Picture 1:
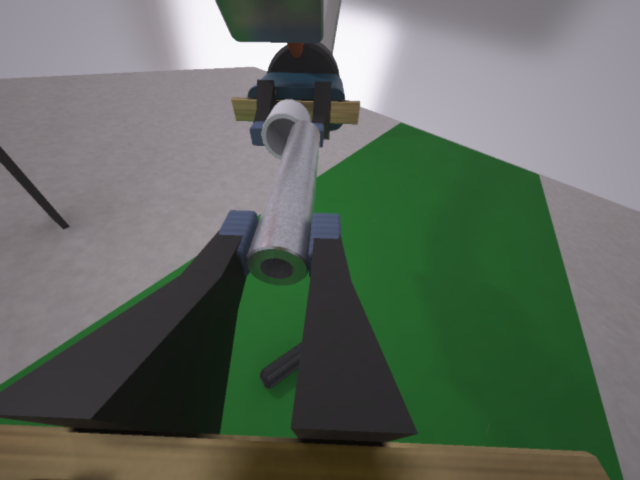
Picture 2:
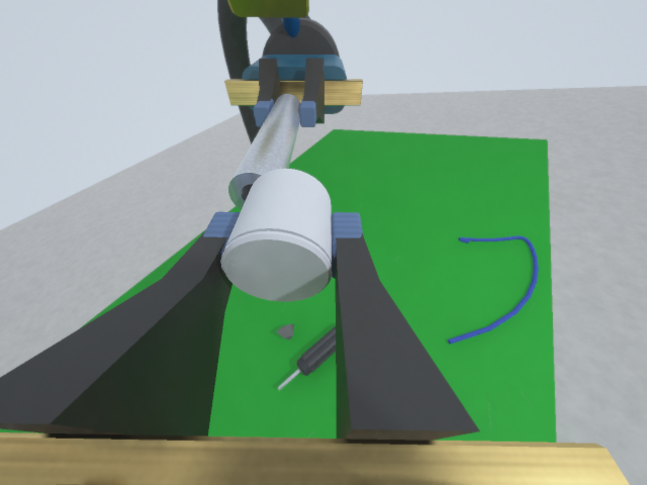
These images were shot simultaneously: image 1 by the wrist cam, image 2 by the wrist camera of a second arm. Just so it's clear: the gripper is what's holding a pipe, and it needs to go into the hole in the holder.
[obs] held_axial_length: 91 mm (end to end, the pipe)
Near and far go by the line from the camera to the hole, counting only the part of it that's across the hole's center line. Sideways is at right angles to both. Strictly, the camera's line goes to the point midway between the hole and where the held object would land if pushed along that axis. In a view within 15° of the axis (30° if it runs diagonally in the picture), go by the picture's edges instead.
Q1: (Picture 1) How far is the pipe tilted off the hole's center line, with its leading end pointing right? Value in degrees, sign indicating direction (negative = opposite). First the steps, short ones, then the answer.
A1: Leading end at [305, 136]
50 mm back along its center line: [294, 185]
If it were straight, that would be at [294, 185]
The difference has a component of 0.0 px left
At about 2.57 px/mm, that's 0.0 / 2.57 = 0.0 mm
Its tail end leans asin(0.0 / 50) = 0° that way
Final answer: 0

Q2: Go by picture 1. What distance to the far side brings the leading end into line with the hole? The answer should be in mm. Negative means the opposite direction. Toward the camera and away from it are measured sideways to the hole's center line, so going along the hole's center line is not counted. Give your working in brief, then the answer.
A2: Picture 1: leading end at [305, 136], hole at [284, 138]
Picture 2: leading end at [254, 196], hole at [290, 205]
Let g be the gap along the axis, d the offset away from picture 1's camera, and s the offset to the right in picture 1
s ≈ 10.2 mm
In picture 1 it looks -5.6 mm out along the axis: 0.39 g + 0.92 d - 0.09 s = -5.6
In picture 2 it looks 0.5 mm out along the axis: 0.61 g - 0.65 d - 0.45 s = 0.5
Solving: g = 2.0 mm, d = -5.9 mm
Final answer: 5.9
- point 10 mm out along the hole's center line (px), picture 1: [282, 145]
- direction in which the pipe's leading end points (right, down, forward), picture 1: [0.03, -0.71, 0.70]
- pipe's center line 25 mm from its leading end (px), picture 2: [268, 160]
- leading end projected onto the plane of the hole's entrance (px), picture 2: [253, 199]
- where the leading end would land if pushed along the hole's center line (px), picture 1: [305, 135]
